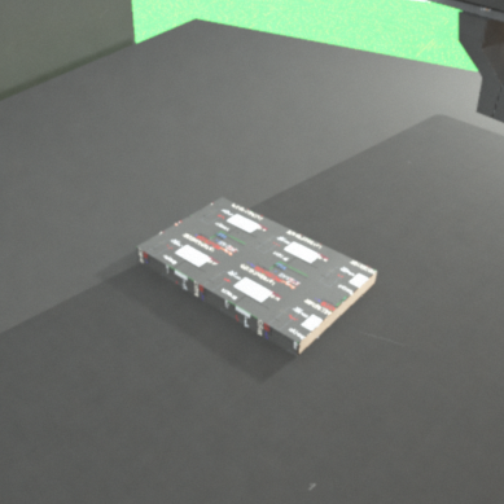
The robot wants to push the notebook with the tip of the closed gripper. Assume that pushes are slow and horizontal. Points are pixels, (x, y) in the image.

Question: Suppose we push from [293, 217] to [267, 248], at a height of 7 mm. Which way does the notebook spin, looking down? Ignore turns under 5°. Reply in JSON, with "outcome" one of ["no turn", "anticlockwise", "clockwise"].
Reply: {"outcome": "no turn"}
